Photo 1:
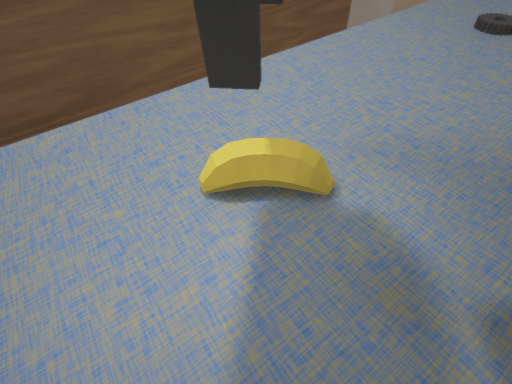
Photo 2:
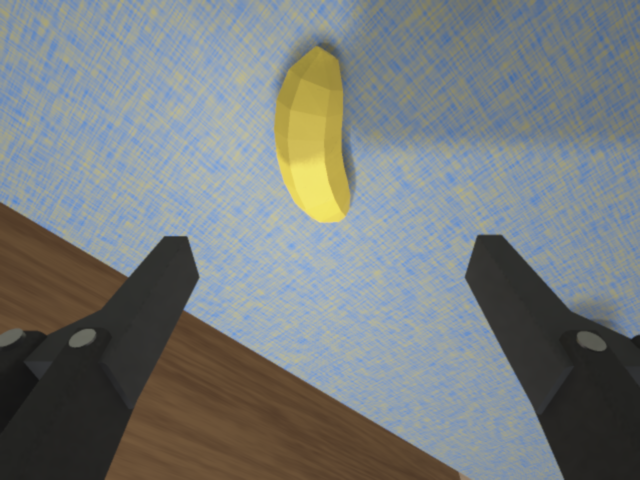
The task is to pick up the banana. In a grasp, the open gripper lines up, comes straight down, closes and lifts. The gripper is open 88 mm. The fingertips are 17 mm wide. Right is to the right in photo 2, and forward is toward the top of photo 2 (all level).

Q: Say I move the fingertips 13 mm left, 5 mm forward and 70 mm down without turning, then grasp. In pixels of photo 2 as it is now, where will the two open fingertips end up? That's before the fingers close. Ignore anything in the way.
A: (215, 162) and (395, 160)

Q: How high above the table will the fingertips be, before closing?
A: 34 mm

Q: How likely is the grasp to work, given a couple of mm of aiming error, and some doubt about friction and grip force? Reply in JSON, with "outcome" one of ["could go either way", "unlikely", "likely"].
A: {"outcome": "unlikely"}
